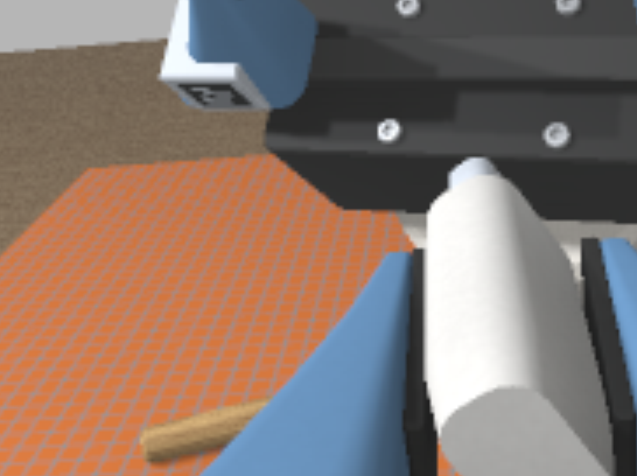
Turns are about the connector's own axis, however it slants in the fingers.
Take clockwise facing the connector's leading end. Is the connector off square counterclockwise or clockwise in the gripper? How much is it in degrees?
Clockwise, 30°
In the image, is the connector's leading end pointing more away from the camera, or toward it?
Away
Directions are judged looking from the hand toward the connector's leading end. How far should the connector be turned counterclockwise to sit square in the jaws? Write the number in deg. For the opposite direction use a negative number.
-30
